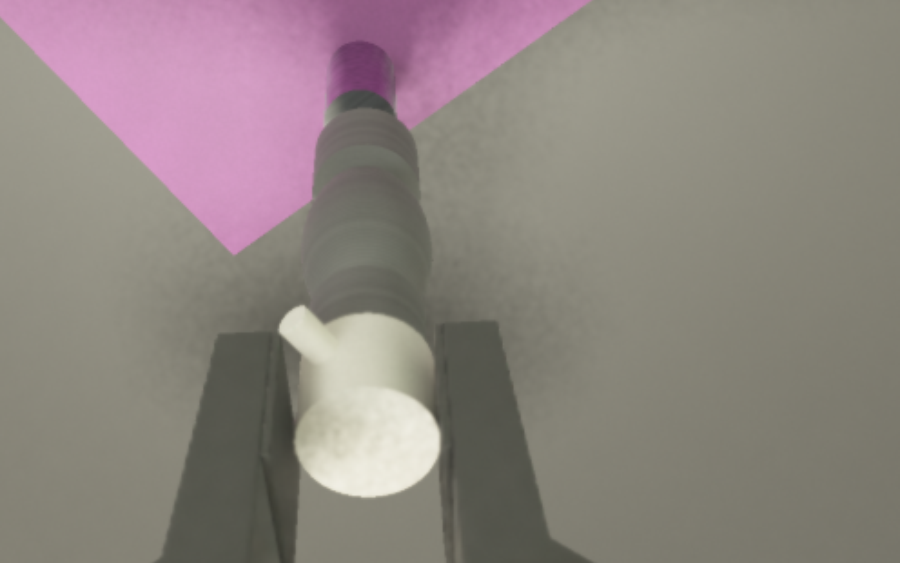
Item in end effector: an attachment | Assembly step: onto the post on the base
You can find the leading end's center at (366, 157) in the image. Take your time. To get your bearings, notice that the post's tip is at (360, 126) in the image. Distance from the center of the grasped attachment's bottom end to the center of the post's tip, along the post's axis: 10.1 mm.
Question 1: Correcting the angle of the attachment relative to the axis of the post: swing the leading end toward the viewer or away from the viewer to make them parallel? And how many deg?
0 degrees
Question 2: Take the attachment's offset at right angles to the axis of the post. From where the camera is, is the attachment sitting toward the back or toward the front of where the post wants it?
back
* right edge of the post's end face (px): (397, 126)
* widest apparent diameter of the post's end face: 74 px
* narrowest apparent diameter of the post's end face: 70 px
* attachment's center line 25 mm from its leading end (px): (366, 232)
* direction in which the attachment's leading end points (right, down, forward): [-0.05, -0.70, 0.71]
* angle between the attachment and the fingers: 0 degrees
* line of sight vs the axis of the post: 25 degrees
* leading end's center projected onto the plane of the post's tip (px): (366, 130)
